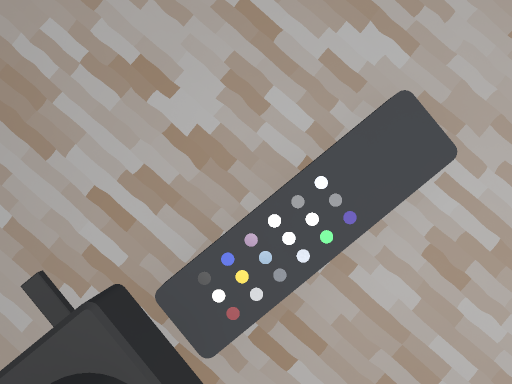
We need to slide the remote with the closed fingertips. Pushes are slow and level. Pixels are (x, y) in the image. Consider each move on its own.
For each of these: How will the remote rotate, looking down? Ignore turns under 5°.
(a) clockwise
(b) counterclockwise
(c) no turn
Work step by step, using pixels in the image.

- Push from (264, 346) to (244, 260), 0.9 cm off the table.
Center of mass: (304, 223)
Looking along the push, its line passes 3.7 cm left of the center of mass.
Pushing on the left turns it clockwise.
Answer: a

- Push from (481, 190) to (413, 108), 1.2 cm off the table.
Center of mass: (304, 223)
Looking along the push, its line passes 8.6 cm right of the center of mass.
Pushing on the right turns it counterclockwise.
Answer: b

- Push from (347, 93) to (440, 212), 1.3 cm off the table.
Center of mass: (304, 223)
Looking along the push, its line passes 6.1 cm left of the center of mass.
Pushing on the left turns it clockwise.
Answer: a

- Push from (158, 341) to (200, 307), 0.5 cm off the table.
Center of mass: (304, 223)
The line of the push goes through the center of mass.
That leaves almost no lever to turn it.
Answer: c

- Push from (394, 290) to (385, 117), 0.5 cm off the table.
Center of mass: (304, 223)
Looking along the push, its line passes 4.9 cm right of the center of mass.
Pushing on the right turns it counterclockwise.
Answer: b

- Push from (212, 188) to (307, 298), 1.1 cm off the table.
Center of mass: (304, 223)
Looking along the push, its line passes 2.6 cm right of the center of mass.
Pushing on the right turns it counterclockwise.
Answer: b
